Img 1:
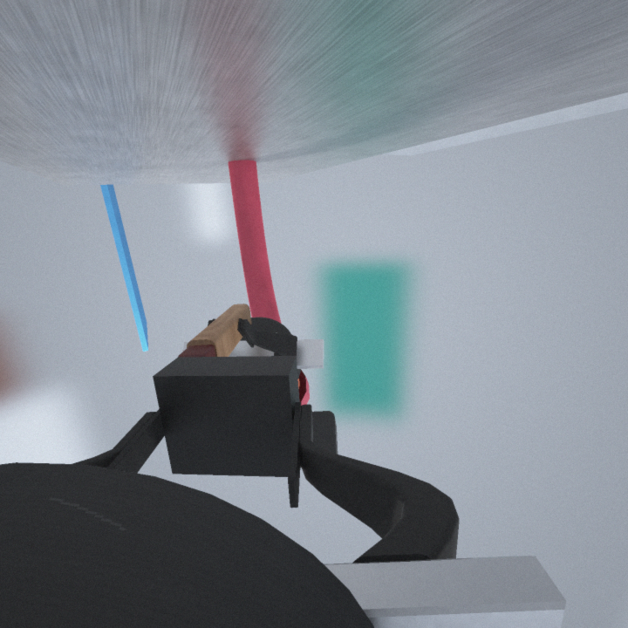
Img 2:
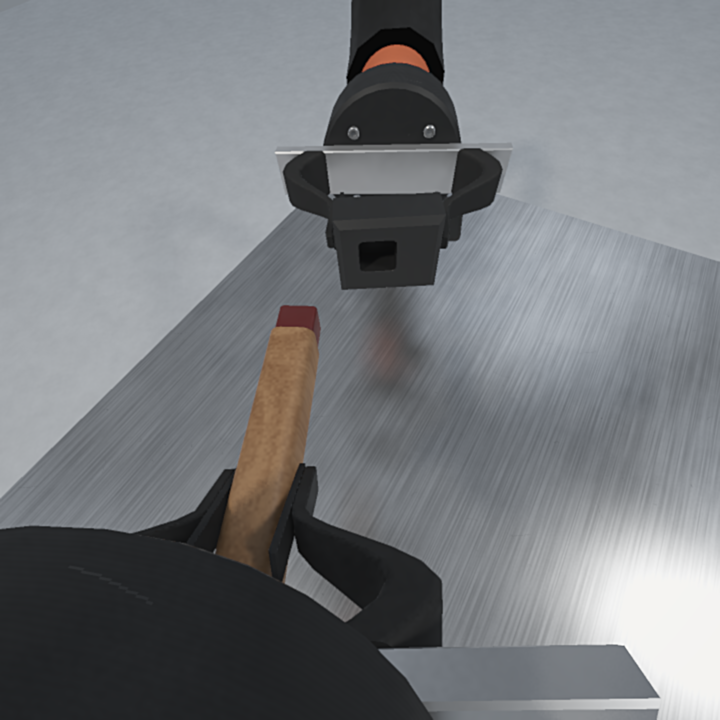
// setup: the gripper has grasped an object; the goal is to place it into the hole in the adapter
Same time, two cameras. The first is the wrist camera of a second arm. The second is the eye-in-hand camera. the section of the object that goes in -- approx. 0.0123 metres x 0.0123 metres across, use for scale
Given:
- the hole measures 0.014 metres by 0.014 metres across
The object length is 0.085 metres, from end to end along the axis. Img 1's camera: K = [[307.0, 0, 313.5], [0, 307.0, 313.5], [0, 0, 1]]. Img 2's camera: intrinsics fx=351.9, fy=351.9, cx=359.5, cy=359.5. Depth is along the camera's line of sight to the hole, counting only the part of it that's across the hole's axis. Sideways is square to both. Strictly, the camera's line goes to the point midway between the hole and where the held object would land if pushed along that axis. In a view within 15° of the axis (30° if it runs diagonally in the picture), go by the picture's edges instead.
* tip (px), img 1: [193, 367]
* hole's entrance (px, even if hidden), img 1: [233, 403]
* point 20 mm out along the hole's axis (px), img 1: [250, 377]
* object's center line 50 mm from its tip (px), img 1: [226, 331]
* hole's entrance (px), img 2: [378, 257]
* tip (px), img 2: [301, 317]
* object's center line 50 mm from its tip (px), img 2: [272, 464]
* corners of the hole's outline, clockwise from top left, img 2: [358, 242], [397, 240], [396, 270], [360, 272]
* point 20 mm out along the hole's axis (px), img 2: [380, 296]
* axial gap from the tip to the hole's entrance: 27 mm
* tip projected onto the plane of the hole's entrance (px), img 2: [306, 263]
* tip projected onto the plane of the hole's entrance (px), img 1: [157, 400]
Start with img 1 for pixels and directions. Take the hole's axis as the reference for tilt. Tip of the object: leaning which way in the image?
Right
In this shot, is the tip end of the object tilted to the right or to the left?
It's tilted to the right.
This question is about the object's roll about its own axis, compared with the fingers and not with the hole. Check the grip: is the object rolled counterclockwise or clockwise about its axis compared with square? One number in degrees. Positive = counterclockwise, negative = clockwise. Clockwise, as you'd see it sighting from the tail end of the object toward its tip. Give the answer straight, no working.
-1
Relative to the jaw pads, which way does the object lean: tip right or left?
right
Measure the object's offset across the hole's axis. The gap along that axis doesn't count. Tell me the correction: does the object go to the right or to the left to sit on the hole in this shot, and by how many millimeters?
To the right, 20 millimeters
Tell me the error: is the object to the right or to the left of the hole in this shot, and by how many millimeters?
To the left, 20 millimeters
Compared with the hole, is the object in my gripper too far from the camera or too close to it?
It's too far from the camera.
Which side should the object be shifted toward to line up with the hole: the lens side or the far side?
the lens side
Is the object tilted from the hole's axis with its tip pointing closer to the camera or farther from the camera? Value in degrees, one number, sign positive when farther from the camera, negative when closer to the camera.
-3
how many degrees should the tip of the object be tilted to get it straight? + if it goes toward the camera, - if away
-3°
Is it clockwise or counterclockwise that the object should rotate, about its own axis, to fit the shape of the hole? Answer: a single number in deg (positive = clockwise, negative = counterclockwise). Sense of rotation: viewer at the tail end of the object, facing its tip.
-1
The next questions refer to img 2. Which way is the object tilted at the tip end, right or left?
Right
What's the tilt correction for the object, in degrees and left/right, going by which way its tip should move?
4° left
